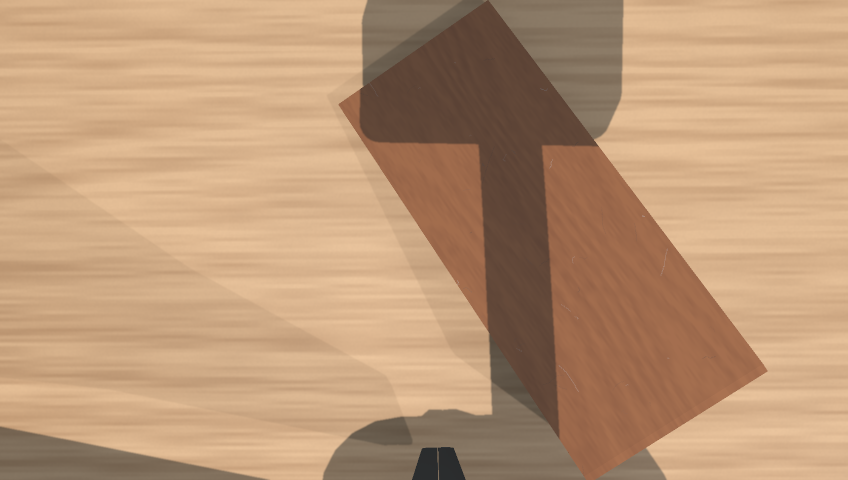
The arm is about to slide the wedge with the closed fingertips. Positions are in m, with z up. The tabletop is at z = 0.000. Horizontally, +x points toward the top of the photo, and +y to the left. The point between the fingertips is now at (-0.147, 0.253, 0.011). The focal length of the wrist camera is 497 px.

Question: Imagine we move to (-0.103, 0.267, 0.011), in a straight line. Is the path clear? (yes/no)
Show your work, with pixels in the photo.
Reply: Path of the gripper's tip: (438, 465) to (383, 292)
Height above the table: 0.011 m to 0.011 m
Nothing is in the way.
Answer: yes

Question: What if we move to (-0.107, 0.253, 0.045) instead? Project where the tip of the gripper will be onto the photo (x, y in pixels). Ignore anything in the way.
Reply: (441, 349)
